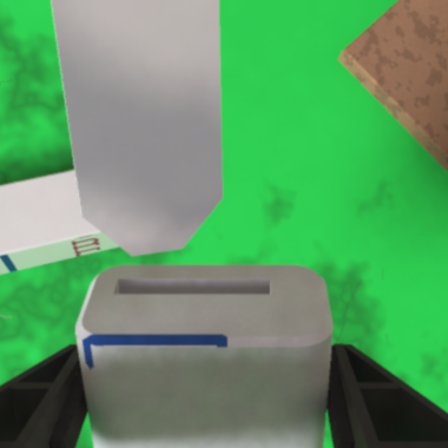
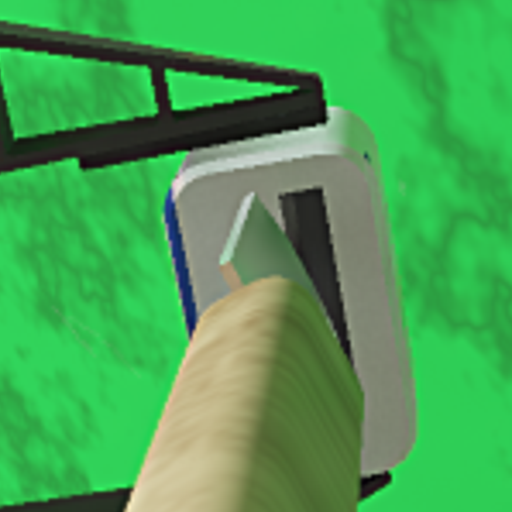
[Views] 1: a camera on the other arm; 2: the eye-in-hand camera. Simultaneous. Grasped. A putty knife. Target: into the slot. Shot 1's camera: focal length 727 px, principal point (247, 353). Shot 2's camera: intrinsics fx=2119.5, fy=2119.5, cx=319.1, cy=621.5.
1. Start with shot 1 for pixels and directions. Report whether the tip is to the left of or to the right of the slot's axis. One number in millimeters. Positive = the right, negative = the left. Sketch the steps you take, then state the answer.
Tip at (157, 251), slot at (193, 286)
Gap along the axis ≈ 7.1 mm
Pushed straight in, it lands at (160, 289)
Its miss has a component of 33.2 px to the left
Scale that way ≈ 5.98 px/mm
Offset = 33.2 / 5.98 = 5.6 mm
Answer: -5.6

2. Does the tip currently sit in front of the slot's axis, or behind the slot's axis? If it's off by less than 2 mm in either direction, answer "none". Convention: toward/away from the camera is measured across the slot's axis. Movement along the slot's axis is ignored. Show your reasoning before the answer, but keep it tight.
Shot 1: tip at (157, 251), slot at (193, 286)
Shot 2: tip at (301, 268), slot at (320, 299)
Let g be the gap along the axis, d the offset away from shot 1's camera, and s the offset to the right in shot 1
s ≈ -5.6 mm
In shot 1 it looks 5.9 mm out along the axis: 0.87 g + 0.49 d + 0.01 s = 5.9
In shot 2 it looks -2.5 mm across the axis (right is positive): 0.93 d + 0.37 s = -2.5
Solving: g = 7.1 mm, d = -0.5 mm
Answer: none

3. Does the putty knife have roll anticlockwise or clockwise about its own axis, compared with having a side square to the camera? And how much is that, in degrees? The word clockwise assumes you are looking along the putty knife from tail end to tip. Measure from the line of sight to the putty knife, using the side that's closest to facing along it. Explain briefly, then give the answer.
Across its tip, its midline runs from (131, 255) to (181, 247)
Square to the camera, that would run from (131, 253) to (182, 250)
So it's rolled about 10° anticlockwise
Answer: Anticlockwise, 10 degrees

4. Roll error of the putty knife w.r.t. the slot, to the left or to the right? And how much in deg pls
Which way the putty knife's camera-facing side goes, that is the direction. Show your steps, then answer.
Across its tip, its midline runs from (131, 255) to (181, 247)
Matched to the slot, that would run from (131, 251) to (182, 251)
So it's rolled about 18° to the right
Answer: Right, 18 degrees

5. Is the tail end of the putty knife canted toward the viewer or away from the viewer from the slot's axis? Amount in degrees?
Toward, 1 degree

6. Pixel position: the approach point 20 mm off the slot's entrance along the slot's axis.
(187, 172)

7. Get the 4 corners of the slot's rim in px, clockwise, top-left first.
(117, 278), (270, 278), (270, 294), (113, 294)

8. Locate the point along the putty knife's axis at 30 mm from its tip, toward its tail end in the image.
(141, 57)

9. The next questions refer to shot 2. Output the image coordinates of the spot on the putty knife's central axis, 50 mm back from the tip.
(277, 384)

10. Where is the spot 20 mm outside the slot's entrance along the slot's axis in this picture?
(316, 340)

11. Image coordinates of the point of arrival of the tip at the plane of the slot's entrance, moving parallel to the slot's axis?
(302, 256)

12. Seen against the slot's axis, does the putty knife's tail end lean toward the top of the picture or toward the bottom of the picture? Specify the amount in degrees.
0 degrees
